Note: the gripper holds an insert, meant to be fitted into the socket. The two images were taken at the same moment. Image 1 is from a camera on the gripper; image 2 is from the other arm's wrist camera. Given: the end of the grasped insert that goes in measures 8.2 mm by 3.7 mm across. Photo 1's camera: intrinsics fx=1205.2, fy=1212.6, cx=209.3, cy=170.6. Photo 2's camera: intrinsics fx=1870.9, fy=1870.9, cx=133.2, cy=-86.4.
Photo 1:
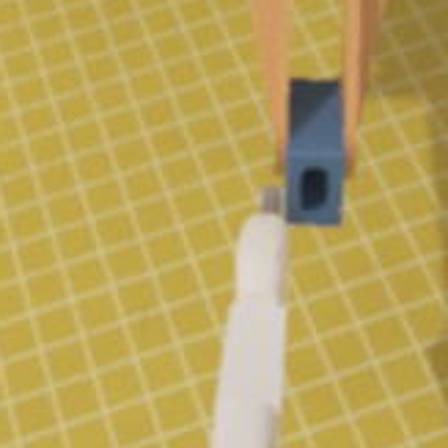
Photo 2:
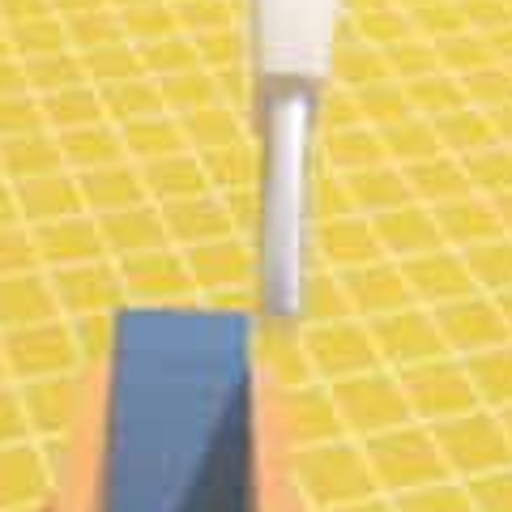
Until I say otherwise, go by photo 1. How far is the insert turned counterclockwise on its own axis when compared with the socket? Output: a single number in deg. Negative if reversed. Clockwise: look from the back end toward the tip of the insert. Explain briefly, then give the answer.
Across its tip, its midline runs from (261, 205) to (281, 206)
Matched to the socket, that would run from (261, 205) to (281, 206)
So it's rolled about 0°
Answer: 0
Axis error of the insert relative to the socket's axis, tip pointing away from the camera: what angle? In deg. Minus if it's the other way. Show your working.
Tip at (271, 205)
50 mm back along its center line: (255, 359)
If it were straight, that would be at (264, 386)
The difference has a component of 25.7 px toward the camera
At about 5.72 px/mm, that's 25.7 / 5.72 = 4.5 mm
Its back end leans asin(4.5 / 50) = 5° that way, so its tip points away from the camera
Answer: 5
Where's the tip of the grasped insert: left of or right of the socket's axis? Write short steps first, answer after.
Tip at (271, 205), socket at (314, 191)
Gap along the axis ≈ 2.1 mm
Pushed straight in, it lands at (271, 199)
Its miss has a component of 43.0 px left
Scale that way ≈ 5.63 px/mm
Offset = 43.0 / 5.63 = 7.6 mm
Answer: left
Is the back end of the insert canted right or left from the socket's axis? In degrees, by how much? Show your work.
Tip at (271, 205)
50 mm back along its center line: (255, 359)
If it were straight, that would be at (264, 386)
The difference has a component of 8.9 px left
At about 7.14 px/mm, that's 8.9 / 7.14 = 1.2 mm
Its back end leans asin(1.2 / 50) = 1° that way, so its tip points right
Answer: left, 1 deg
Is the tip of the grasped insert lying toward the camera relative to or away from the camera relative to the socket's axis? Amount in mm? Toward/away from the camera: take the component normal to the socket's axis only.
away, 1.8 mm
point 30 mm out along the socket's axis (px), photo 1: (316, 287)
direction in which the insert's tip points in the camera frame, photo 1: [0.09, -0.40, 0.91]
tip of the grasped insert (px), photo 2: (276, 326)
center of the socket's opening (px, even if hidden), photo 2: (181, 339)
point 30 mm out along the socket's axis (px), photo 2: (192, 8)
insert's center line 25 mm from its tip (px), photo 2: (287, 40)
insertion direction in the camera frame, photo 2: [-0.05, 0.85, -0.53]
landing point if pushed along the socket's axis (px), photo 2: (276, 352)
